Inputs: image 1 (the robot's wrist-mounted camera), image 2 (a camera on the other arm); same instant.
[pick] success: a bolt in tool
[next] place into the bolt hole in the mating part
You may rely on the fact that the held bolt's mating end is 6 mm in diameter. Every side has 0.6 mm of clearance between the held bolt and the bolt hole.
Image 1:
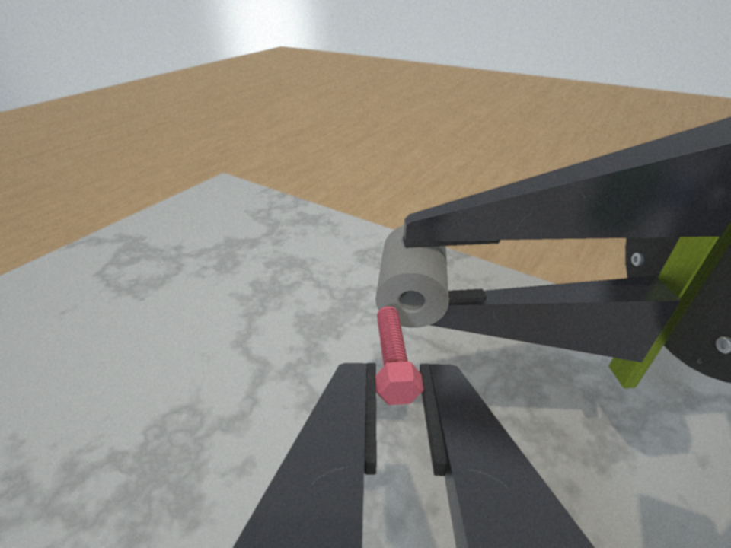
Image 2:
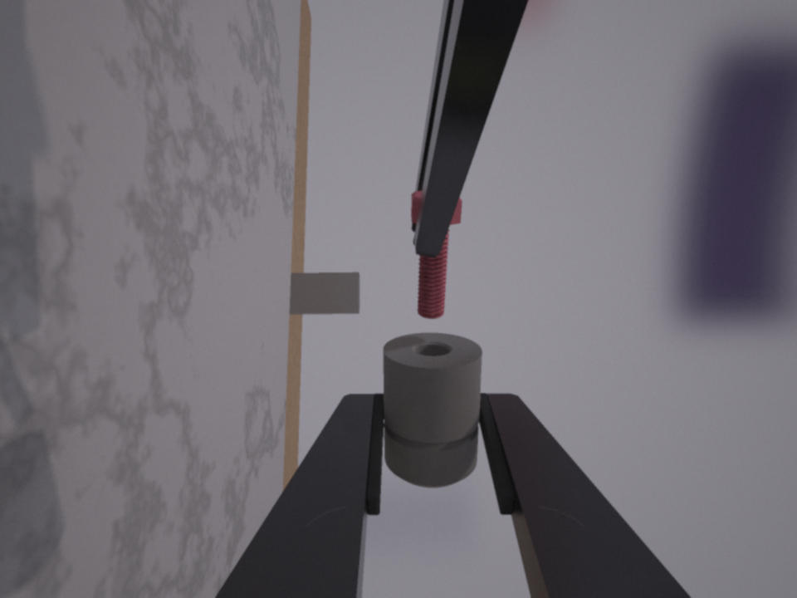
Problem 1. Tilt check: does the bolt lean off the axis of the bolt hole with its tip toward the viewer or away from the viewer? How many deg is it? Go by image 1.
away, 1°
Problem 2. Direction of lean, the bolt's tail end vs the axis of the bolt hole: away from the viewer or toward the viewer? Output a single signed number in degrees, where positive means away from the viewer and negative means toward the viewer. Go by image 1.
-1
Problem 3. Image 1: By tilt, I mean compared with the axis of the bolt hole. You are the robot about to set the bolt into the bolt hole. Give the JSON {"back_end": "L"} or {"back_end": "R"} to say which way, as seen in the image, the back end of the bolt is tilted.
{"back_end": "R"}
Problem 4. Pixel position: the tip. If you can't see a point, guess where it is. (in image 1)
[387, 314]
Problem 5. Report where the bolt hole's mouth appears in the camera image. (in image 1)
[411, 301]
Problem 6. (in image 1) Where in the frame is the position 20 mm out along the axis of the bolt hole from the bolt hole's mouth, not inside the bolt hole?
[408, 357]
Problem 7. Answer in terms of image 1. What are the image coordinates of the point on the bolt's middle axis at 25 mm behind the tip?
[400, 391]
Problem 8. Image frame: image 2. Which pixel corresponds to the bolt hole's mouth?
[432, 348]
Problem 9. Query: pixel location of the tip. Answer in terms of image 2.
[430, 312]
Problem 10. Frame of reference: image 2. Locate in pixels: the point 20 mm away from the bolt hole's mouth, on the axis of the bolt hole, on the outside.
[433, 252]
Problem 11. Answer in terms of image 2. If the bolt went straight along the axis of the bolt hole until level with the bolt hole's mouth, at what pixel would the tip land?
[430, 338]
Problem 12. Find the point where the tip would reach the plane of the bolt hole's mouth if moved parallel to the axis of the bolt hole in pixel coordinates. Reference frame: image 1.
[389, 299]
